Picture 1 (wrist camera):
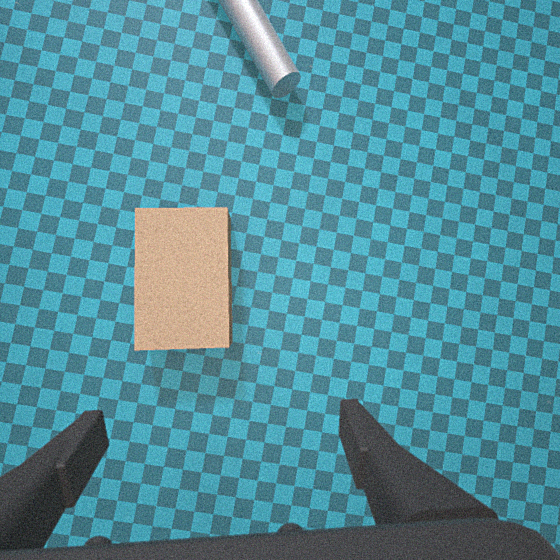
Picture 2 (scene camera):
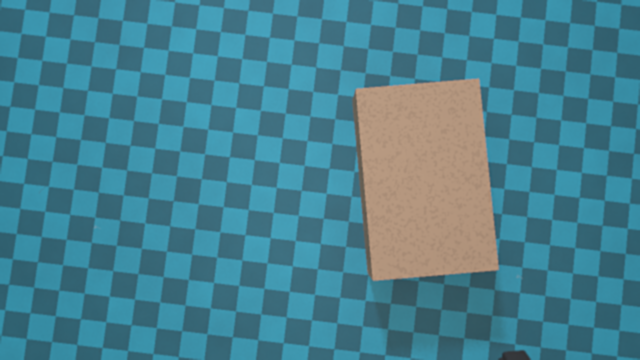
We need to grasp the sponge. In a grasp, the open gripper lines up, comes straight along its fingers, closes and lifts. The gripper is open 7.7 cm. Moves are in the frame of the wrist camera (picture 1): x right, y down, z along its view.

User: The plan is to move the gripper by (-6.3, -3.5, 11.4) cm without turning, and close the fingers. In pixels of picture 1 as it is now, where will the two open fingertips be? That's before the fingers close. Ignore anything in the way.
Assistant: (104, 299) and (218, 296)

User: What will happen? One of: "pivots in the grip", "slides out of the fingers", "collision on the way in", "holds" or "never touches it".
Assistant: collision on the way in

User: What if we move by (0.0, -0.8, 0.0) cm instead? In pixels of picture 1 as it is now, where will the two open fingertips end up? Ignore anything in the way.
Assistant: (106, 403) and (338, 393)

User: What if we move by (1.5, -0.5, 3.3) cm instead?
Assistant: (183, 379) and (358, 373)
